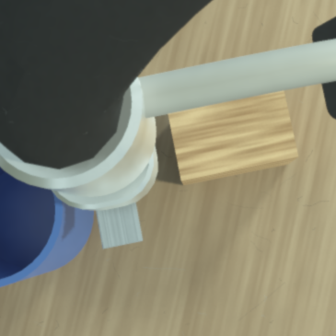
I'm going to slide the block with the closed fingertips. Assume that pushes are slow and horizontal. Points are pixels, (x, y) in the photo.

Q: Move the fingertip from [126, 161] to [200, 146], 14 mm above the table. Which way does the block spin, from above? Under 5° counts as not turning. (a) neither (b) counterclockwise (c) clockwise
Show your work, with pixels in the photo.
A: In the photo, it goes mostly right.
The center of mass is at [230, 138].
The push's line passes through the center of mass.
Pushing right, through the center of mass, slides it with almost no turn.
Answer: a
